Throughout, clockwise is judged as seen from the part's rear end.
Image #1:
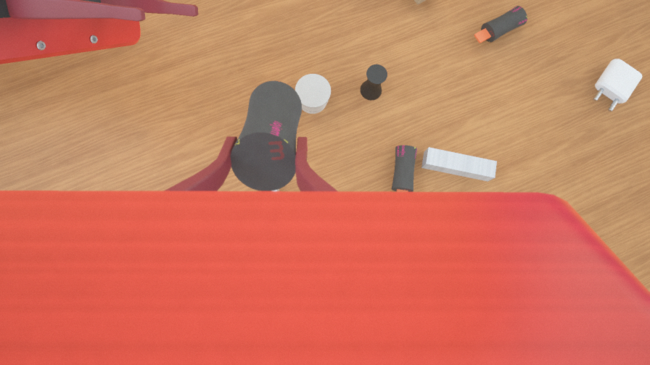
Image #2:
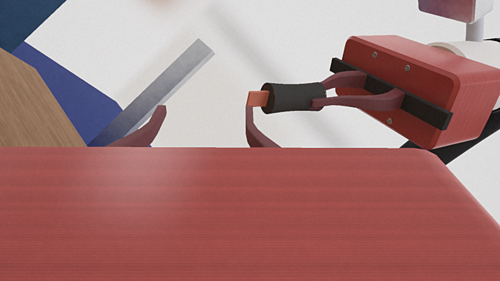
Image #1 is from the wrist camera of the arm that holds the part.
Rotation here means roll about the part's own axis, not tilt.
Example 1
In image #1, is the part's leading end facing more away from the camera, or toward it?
Away
